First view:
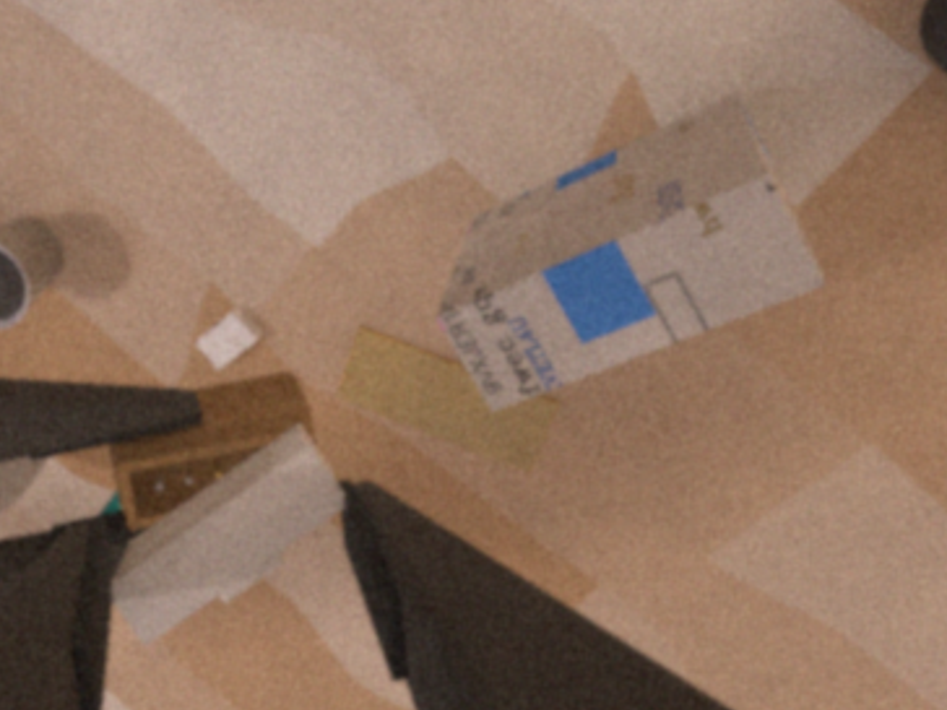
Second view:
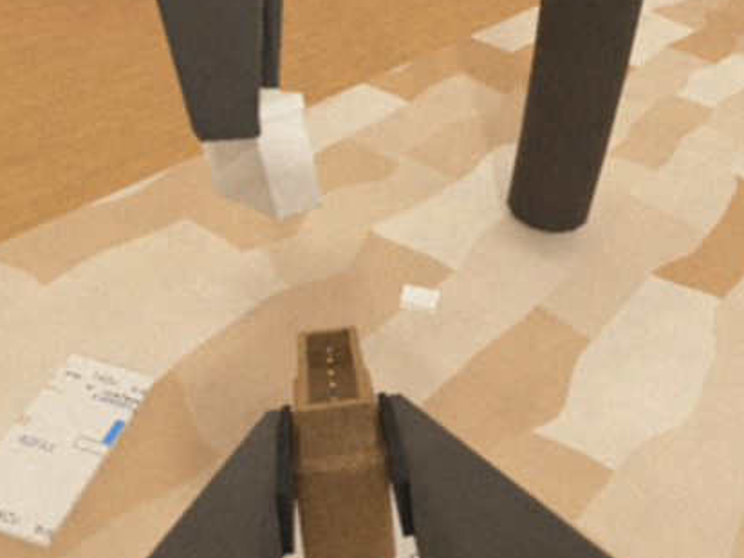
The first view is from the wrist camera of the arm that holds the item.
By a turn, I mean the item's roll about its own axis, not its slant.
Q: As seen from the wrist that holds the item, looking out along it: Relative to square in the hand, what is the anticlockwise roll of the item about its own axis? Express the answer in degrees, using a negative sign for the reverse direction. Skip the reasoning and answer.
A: 28
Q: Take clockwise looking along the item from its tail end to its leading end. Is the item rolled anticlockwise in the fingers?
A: yes
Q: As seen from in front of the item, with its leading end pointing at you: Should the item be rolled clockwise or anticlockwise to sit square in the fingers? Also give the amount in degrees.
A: 28 degrees anticlockwise
